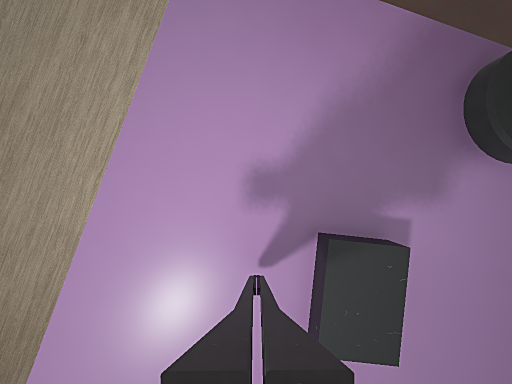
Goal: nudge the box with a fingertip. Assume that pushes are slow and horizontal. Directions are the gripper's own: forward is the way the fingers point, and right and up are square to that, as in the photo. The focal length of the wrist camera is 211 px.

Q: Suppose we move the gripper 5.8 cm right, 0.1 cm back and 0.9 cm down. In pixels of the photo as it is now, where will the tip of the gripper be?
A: [333, 289]

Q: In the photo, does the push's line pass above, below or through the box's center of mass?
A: Through it

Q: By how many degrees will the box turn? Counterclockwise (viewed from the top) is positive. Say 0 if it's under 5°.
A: 0
